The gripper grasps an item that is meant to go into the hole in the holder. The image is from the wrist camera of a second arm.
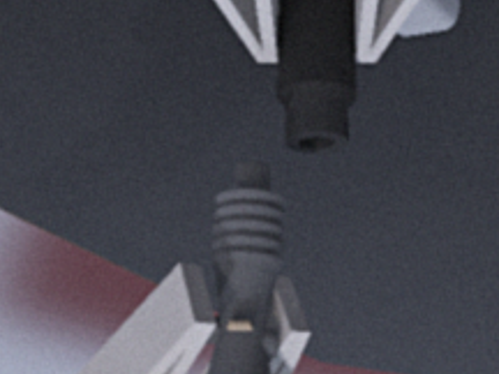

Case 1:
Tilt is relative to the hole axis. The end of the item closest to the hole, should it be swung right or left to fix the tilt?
It should be swung left.

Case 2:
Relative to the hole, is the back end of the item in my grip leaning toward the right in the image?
No

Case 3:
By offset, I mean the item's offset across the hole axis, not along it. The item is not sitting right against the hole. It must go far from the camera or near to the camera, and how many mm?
Far from the camera, by 5.5 mm.

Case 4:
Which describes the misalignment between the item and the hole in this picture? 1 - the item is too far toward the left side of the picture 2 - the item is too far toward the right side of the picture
1

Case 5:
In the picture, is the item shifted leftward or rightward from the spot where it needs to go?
It's shifted leftward.
